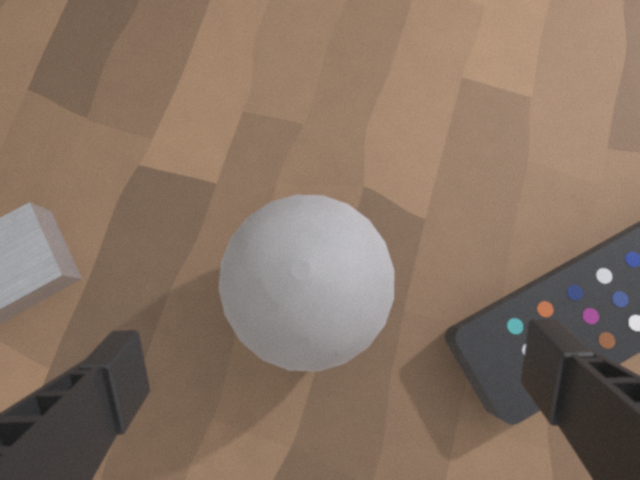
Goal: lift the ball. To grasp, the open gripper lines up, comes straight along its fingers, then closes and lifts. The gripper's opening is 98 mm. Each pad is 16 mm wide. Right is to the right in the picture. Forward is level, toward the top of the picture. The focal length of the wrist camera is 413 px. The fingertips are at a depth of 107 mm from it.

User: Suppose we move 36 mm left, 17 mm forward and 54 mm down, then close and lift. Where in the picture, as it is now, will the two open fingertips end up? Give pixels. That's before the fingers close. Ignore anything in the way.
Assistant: [120, 305] and [364, 298]

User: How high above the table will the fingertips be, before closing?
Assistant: 45 mm

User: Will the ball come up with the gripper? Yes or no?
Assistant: No
